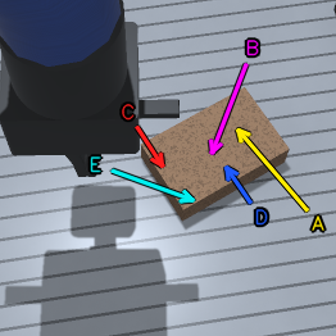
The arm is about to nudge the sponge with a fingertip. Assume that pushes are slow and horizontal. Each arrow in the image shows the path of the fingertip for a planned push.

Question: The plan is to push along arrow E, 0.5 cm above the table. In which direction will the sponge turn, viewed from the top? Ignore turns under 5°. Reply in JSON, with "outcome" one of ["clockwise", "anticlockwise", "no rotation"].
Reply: {"outcome": "anticlockwise"}
